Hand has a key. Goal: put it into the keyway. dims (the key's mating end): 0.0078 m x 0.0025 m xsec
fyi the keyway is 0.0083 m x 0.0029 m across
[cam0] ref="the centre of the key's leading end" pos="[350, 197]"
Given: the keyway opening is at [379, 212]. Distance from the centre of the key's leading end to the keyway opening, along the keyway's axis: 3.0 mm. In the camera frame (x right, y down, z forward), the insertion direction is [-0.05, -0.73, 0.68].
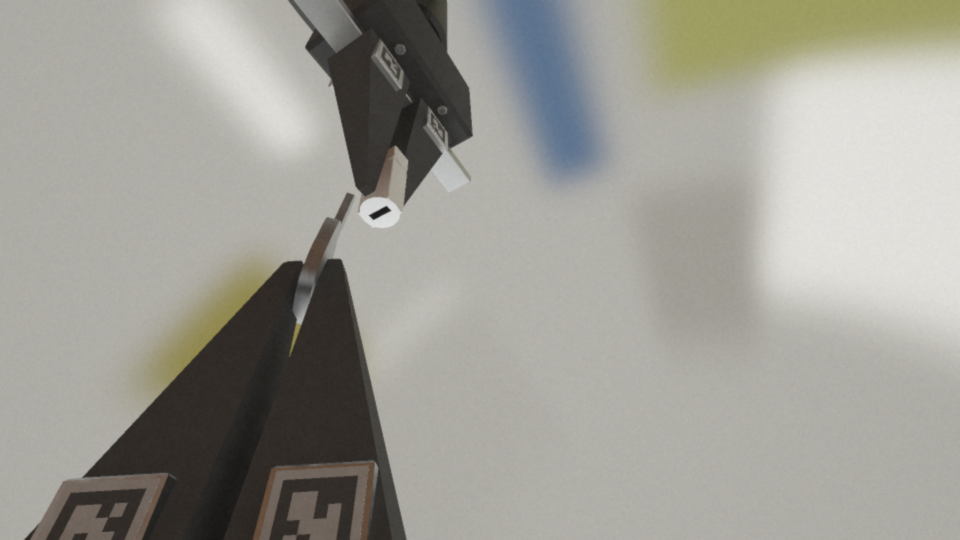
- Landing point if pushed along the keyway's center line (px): [352, 191]
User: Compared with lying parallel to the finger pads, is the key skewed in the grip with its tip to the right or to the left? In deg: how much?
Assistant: Right, 6 degrees
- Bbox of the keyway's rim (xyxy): [368, 205, 391, 220]
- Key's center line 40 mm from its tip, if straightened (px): [329, 289]
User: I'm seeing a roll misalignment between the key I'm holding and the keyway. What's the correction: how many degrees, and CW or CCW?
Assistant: 38° CW
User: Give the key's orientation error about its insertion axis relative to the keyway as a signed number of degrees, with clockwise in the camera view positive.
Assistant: -38°
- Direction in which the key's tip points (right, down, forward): [0.05, -0.68, 0.73]
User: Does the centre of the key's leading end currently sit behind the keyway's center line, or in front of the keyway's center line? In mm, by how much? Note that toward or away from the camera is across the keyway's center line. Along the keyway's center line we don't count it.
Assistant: In front, 6 mm
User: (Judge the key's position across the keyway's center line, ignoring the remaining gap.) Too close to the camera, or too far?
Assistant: Too close.
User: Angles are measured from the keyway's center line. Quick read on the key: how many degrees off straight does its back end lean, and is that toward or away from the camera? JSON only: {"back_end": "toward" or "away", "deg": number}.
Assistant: {"back_end": "toward", "deg": 2}
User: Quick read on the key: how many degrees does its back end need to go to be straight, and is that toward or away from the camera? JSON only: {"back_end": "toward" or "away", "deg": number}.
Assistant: {"back_end": "away", "deg": 2}
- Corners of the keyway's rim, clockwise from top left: [368, 215], [386, 205], [391, 210], [373, 220]
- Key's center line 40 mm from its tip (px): [311, 282]
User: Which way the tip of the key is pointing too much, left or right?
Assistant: It points too much to the right.
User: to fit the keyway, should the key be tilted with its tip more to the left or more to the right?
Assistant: left
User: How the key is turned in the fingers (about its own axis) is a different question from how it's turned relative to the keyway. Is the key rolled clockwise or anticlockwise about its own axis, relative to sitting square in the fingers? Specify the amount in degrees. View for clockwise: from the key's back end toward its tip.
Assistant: Clockwise, 24 degrees
